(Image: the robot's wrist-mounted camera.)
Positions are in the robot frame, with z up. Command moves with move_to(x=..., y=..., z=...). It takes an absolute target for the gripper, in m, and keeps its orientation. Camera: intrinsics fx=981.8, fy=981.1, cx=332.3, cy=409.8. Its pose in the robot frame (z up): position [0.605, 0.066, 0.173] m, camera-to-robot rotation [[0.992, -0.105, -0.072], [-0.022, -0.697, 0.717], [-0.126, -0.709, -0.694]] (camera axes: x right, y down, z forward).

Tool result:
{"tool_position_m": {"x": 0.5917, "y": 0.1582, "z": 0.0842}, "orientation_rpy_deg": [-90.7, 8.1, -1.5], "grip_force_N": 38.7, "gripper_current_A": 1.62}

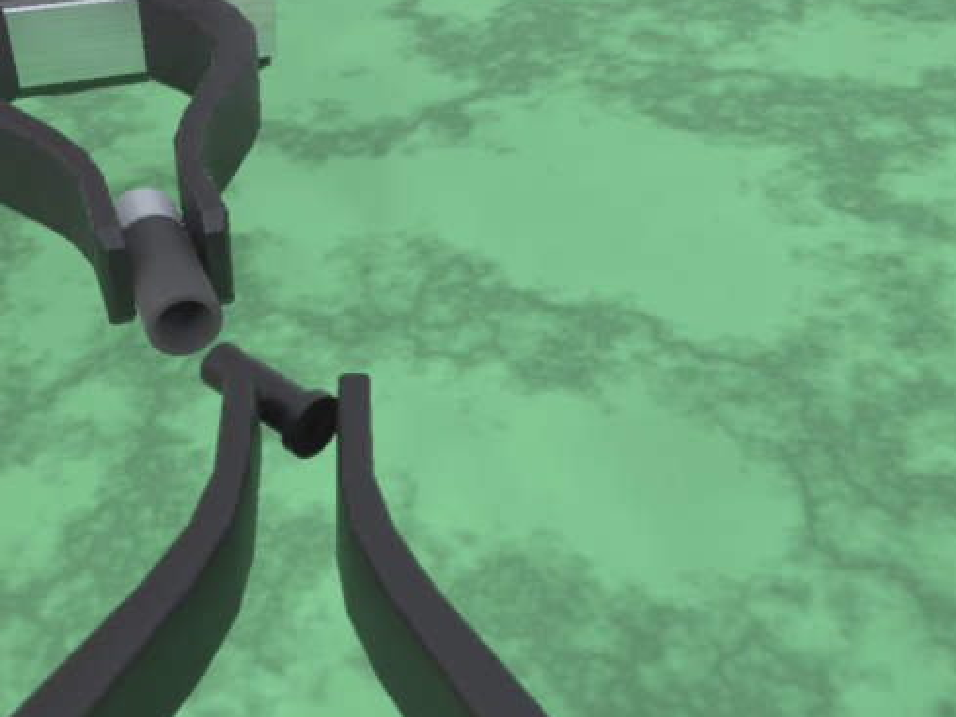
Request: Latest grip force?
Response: 38.7 N
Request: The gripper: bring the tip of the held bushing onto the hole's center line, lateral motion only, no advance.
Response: move_to(x=0.5892, y=0.1574, z=0.0867)
